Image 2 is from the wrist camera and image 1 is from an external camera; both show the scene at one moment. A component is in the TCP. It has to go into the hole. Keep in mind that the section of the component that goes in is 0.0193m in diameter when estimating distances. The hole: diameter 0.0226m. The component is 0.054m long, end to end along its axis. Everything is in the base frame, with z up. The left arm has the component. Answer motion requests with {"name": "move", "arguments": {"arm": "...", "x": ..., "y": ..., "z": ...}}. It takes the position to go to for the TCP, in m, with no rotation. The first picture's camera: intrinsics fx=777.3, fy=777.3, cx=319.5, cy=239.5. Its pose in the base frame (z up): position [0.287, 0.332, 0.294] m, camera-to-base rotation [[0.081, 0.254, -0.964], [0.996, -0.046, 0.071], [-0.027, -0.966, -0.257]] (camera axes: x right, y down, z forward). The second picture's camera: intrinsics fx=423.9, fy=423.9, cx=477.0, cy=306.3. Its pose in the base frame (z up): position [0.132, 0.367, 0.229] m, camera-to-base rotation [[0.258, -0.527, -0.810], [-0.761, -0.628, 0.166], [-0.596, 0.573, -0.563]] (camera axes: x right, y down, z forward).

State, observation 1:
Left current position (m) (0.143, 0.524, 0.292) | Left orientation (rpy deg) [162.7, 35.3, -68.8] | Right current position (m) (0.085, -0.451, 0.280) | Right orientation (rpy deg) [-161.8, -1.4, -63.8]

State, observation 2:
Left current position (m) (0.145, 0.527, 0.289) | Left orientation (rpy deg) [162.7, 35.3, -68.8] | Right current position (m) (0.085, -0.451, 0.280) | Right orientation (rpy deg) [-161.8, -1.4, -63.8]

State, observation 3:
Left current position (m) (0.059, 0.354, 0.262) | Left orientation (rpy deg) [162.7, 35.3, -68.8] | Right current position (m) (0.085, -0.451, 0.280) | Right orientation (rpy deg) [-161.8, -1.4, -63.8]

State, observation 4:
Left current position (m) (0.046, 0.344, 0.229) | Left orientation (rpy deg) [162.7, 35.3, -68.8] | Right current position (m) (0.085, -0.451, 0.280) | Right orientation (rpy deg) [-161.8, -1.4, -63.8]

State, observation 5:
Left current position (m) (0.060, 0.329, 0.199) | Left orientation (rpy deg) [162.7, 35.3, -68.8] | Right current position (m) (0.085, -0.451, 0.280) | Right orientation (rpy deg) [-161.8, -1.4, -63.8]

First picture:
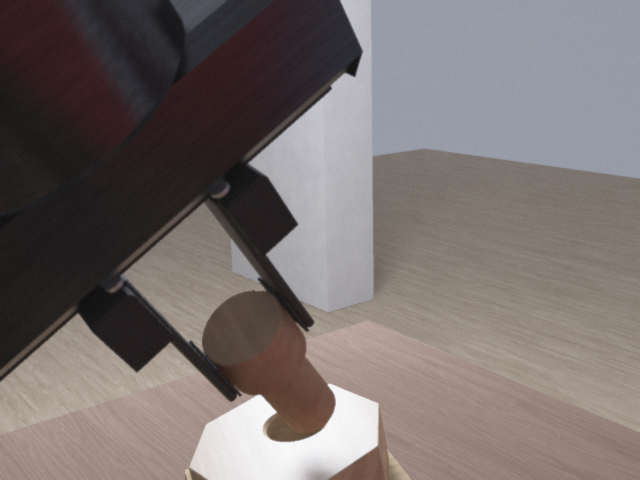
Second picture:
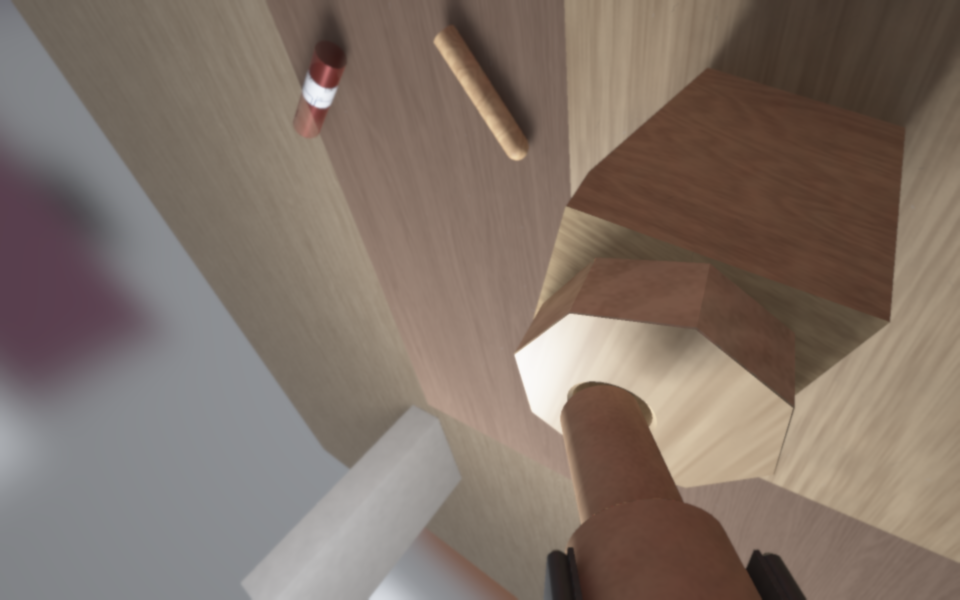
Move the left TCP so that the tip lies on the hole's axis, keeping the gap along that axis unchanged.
{"name": "move", "arguments": {"arm": "left", "x": 0.048, "y": 0.322, "z": 0.198}}

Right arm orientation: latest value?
[-161.8, -1.4, -63.8]
